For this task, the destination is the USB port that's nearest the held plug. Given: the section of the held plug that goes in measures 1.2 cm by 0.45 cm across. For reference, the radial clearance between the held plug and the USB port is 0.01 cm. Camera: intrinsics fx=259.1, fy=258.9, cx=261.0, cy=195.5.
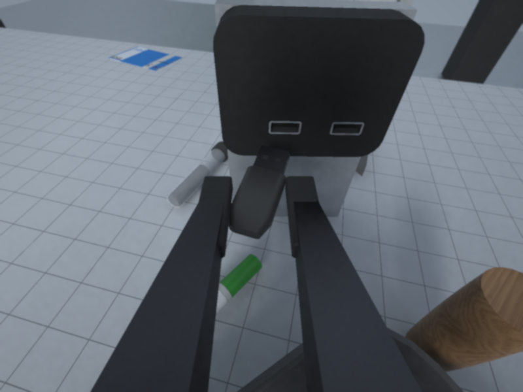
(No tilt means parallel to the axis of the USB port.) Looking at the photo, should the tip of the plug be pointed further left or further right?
It should be pointed further left.

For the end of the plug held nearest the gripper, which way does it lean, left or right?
left

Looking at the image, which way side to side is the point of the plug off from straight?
Right

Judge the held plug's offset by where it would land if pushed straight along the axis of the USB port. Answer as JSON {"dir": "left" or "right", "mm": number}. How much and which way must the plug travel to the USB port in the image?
{"dir": "right", "mm": 4.8}

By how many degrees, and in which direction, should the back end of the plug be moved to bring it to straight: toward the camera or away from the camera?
9°, toward the camera

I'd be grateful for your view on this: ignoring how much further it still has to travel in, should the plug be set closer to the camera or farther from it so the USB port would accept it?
closer

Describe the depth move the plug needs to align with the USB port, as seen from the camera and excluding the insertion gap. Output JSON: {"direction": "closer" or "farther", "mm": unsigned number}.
{"direction": "closer", "mm": 3.1}

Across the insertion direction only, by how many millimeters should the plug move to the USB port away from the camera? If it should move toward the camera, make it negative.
-3.1 mm
